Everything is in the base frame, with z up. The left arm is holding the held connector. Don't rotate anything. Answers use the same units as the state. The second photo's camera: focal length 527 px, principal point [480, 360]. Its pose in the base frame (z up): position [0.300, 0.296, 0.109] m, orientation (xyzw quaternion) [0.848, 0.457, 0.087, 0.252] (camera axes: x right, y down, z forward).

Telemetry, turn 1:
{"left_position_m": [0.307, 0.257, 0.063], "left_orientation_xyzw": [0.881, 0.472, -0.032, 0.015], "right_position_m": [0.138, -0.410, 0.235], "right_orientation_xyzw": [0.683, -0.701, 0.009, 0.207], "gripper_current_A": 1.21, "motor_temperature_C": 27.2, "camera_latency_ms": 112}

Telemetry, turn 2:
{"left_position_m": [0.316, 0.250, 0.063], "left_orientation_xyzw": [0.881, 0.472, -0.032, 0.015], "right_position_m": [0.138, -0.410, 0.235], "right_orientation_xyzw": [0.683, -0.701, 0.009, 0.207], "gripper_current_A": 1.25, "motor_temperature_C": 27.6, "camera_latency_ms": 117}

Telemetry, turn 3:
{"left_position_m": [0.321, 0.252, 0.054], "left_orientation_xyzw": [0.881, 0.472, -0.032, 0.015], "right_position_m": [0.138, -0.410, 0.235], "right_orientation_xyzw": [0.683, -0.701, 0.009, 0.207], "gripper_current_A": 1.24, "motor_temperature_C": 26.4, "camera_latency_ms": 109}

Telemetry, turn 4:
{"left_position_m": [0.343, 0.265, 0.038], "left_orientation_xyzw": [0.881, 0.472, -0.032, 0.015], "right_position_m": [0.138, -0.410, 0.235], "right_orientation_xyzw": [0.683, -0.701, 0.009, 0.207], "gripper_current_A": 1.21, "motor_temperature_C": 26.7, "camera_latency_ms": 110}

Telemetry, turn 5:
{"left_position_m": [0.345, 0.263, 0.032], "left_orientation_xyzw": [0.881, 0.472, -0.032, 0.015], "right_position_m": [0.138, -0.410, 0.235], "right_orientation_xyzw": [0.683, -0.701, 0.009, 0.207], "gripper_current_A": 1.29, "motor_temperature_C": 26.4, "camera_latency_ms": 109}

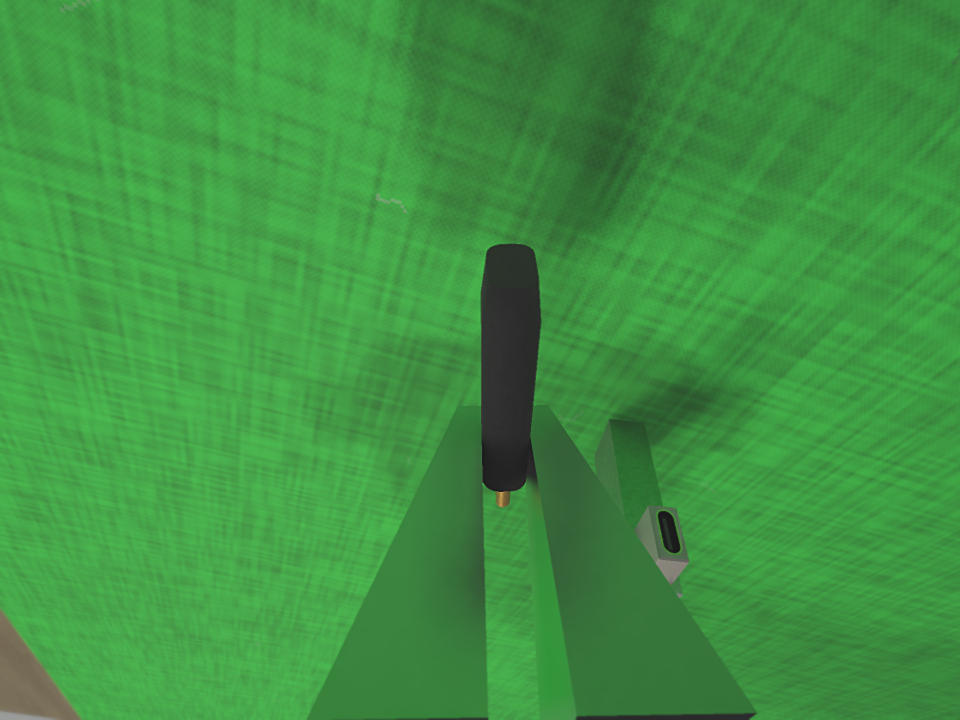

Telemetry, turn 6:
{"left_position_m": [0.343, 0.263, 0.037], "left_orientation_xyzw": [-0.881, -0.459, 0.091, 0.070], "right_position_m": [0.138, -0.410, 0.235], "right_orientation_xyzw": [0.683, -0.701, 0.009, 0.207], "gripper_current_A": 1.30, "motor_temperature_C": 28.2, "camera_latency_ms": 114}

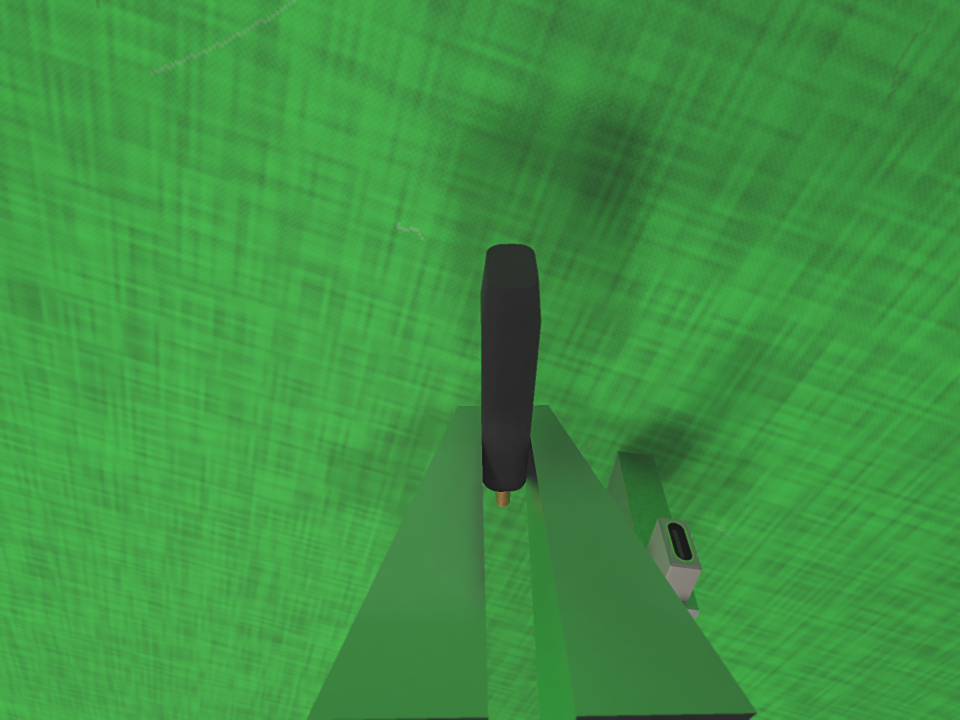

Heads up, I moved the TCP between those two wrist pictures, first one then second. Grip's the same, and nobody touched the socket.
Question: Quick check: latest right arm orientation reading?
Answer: [0.683, -0.701, 0.009, 0.207]
